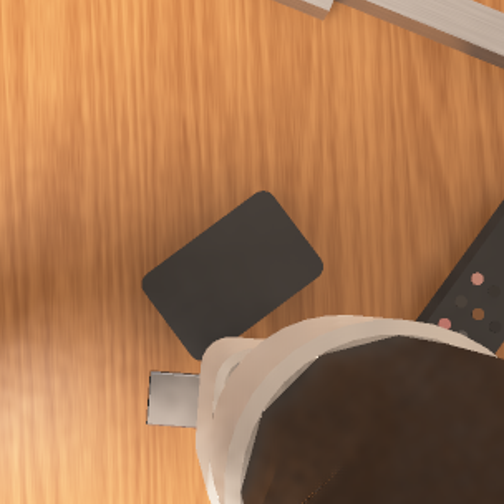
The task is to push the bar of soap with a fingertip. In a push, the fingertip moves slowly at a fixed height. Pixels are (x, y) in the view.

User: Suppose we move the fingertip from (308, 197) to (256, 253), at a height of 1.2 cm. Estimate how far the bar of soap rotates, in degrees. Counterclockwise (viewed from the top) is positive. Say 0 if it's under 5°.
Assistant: 0
